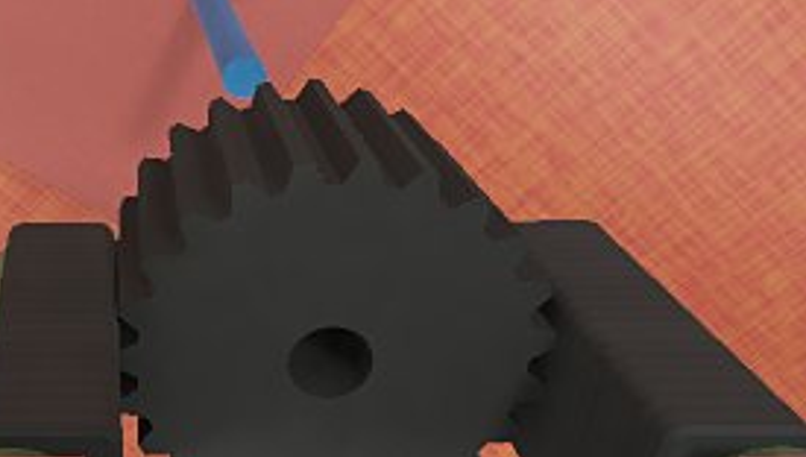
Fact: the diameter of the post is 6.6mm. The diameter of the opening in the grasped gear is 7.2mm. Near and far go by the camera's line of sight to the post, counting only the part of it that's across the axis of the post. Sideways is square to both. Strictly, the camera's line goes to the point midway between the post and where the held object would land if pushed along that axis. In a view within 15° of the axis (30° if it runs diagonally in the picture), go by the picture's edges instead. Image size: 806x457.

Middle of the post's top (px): (244, 77)
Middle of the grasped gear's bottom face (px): (288, 246)
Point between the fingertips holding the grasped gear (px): (295, 299)
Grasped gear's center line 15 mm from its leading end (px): (314, 320)
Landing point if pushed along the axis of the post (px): (231, 99)
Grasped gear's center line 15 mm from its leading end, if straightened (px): (319, 326)
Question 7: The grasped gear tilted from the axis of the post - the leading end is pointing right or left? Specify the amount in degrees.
1° right
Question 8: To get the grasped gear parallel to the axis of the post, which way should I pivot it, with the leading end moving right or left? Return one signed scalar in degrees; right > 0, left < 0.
-1
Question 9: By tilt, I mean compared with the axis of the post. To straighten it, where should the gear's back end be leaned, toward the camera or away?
It should be leaned away from the camera.
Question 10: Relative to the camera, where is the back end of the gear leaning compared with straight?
Toward the camera
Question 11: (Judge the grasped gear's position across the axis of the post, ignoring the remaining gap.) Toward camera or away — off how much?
2 mm away from the camera.
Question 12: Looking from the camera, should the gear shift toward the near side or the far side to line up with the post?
Near side
